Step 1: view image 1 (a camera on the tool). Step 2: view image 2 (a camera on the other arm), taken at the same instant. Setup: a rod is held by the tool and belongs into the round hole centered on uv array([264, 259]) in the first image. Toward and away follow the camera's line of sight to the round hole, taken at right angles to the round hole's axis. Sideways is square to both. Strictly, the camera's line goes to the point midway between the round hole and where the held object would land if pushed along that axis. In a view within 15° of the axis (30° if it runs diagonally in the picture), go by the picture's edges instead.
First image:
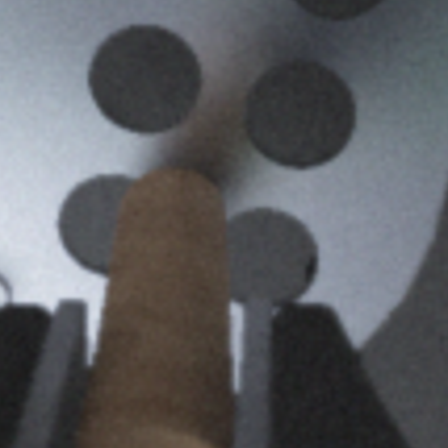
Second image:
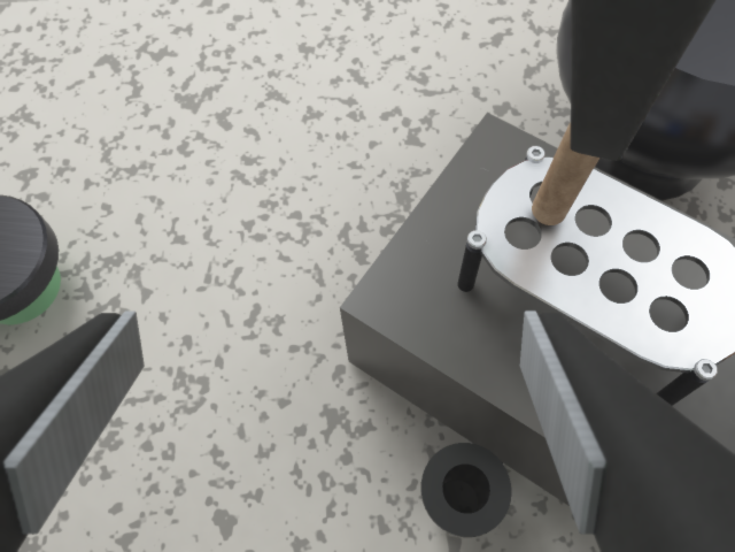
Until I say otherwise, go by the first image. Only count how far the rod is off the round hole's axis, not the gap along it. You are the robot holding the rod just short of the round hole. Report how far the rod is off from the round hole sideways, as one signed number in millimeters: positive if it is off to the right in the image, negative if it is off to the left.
-9 mm
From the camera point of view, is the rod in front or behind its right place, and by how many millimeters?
In front, 4 mm
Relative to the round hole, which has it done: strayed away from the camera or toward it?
toward
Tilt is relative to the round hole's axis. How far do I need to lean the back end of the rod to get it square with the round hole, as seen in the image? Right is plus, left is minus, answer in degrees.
-2°
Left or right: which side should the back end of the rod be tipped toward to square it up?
Left
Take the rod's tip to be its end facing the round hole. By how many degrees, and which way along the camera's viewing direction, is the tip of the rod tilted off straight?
3° away from the camera
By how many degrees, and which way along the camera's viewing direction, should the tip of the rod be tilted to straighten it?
3° toward the camera
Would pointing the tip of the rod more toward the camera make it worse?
No
